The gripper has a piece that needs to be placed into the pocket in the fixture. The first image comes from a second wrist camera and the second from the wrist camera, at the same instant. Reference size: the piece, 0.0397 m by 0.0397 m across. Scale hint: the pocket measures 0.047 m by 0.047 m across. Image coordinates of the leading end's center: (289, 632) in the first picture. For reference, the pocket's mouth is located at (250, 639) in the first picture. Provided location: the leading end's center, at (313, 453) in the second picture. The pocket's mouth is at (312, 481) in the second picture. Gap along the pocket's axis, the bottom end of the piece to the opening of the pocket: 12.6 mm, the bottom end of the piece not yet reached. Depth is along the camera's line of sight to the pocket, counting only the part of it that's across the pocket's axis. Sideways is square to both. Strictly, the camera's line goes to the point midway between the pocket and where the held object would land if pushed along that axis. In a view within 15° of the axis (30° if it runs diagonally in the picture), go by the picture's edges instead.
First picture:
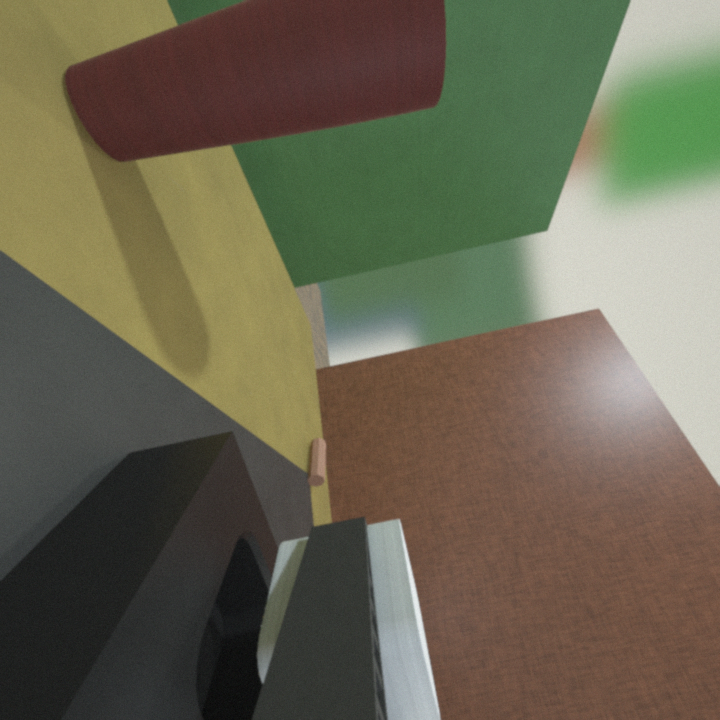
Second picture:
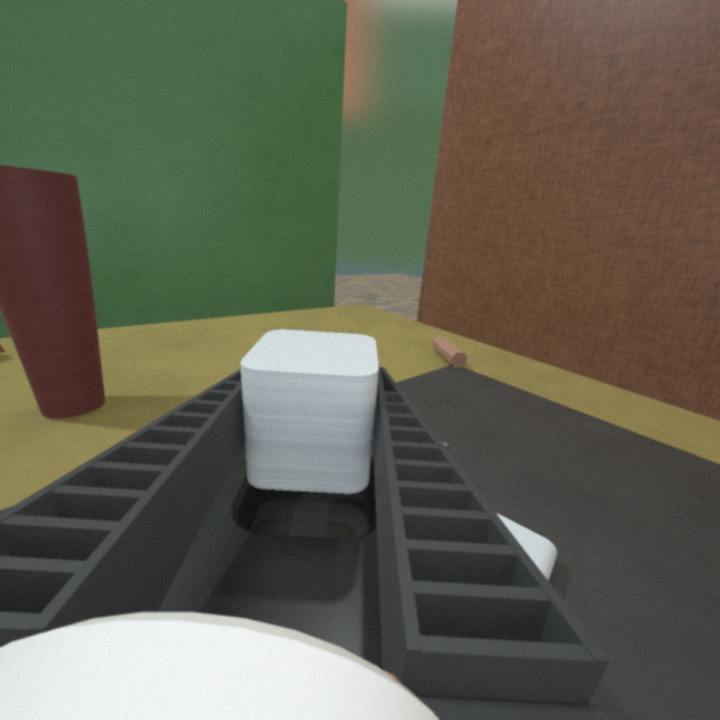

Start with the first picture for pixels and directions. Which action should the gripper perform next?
It's lined up and straight, so slide it straight in.
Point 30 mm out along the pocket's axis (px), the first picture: (344, 622)
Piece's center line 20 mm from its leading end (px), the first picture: (352, 620)
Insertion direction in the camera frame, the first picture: [-0.98, 0.21, 0.04]
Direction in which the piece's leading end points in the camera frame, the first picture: [-0.98, 0.21, 0.05]
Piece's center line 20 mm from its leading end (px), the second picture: (314, 404)
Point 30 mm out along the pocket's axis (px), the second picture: (314, 411)
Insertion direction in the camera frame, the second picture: [-0.07, 0.93, 0.35]
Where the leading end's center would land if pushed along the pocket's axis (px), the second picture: (312, 481)
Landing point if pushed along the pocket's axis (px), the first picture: (250, 639)
